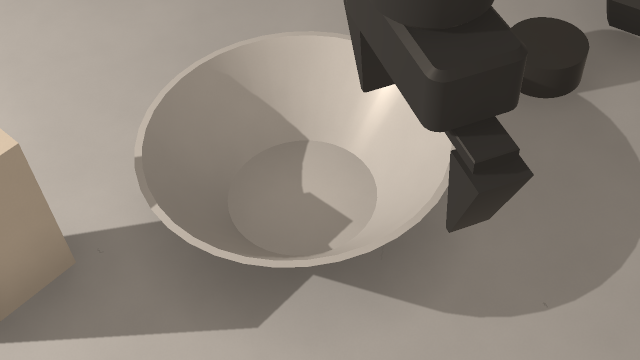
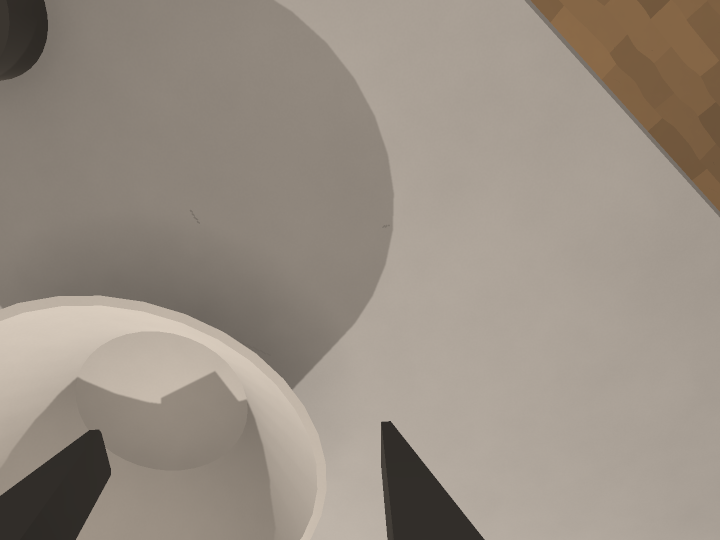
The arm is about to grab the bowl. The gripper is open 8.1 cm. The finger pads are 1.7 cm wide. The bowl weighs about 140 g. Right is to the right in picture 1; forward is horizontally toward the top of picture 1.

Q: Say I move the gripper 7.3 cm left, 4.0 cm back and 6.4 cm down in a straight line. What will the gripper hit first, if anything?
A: The bowl
